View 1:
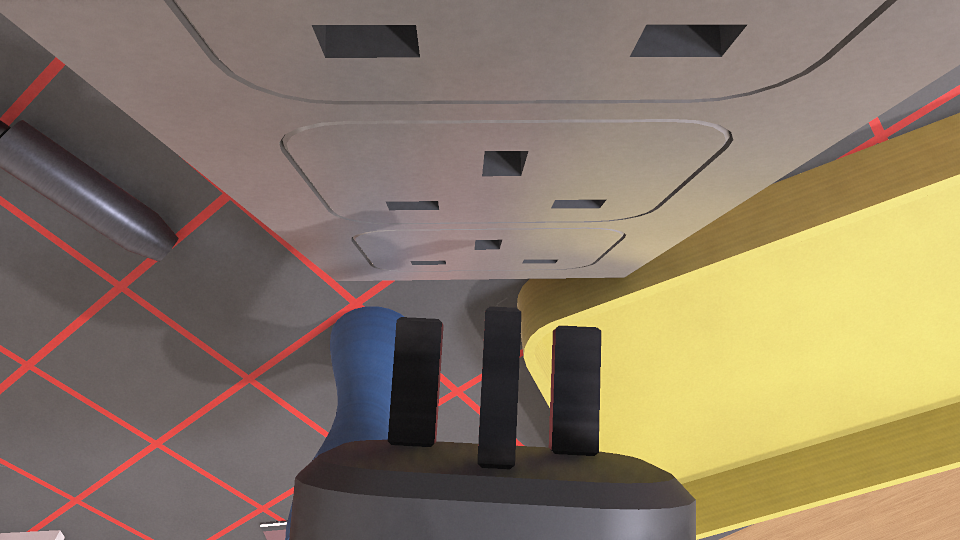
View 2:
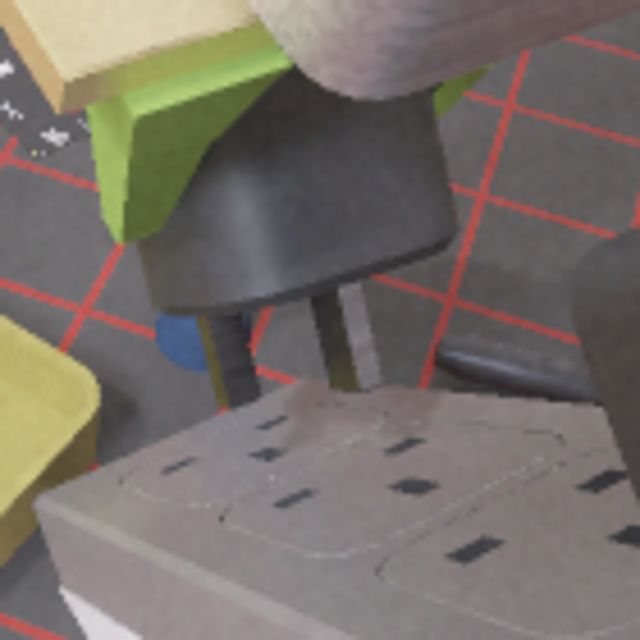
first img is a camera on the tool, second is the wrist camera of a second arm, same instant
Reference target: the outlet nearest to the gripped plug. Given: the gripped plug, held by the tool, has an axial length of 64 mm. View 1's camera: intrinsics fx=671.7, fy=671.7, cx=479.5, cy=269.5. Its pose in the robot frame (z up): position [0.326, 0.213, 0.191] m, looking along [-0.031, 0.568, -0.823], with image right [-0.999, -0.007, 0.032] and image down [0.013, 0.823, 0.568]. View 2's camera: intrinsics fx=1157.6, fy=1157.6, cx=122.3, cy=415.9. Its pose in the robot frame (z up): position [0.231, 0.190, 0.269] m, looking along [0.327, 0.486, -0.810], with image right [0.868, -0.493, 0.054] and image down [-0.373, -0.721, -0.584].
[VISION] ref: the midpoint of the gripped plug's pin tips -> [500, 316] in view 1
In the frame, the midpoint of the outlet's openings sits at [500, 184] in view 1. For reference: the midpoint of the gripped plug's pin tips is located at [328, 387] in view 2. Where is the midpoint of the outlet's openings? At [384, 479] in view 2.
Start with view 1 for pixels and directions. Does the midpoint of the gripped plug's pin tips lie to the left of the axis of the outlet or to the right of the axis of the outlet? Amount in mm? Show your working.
Tip at [500, 316], outlet at [500, 184]
Gap along the axis ≈ 15.1 mm
Pushed straight in, it lands at [498, 201]
Its miss has a component of 2.3 px left
Scale that way ≈ 8.01 px/mm
Offset = 2.3 / 8.01 = 0.3 mm
Final answer: 0.3 mm left
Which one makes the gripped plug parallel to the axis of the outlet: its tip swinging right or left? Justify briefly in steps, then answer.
Tip at [500, 316]
20 mm back along its center line: [492, 479]
If it were straight, that would be at [504, 480]
The difference has a component of 11.5 px left
At about 8.19 px/mm, that's 11.5 / 8.19 = 1.4 mm
Its rear end leans asin(1.4 / 20) = 4° that way, so its tip points right
Final answer: left
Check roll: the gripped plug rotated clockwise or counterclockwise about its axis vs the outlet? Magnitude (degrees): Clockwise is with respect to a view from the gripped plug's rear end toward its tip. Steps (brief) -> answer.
Across its tip, its midline runs from [389, 310] to [612, 322]
Matched to the outlet, that would run from [389, 310] to [611, 322]
So it's rolled about 2° counterclockwise
Final answer: 2 degrees counterclockwise
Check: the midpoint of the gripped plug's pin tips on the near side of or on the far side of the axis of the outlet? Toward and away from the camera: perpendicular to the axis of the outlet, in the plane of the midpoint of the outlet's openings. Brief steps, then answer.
View 1: tip at [500, 316], outlet at [500, 184]
View 2: tip at [328, 387], outlet at [384, 479]
Let g be the gap along the axis, d the offset away from view 1's camera, and s the offset to the right in view 1
s ≈ -0.3 mm
In view 1 it looks 16.6 mm out along the axis: 0.96 g + 0.29 d = 16.6
In view 2 it looks -4.2 mm across the axis (right is positive): -0.57 d - 0.82 s = -4.2
Solving: g = 14.9 mm, d = 7.8 mm
Final answer: far side
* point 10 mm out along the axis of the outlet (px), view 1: [501, 267]
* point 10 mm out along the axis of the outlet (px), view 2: [366, 420]
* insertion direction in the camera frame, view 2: [0.32, 0.92, 0.21]
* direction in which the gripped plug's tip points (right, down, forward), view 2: [0.26, 0.95, 0.19]
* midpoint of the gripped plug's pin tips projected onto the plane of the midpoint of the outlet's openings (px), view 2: [354, 473]
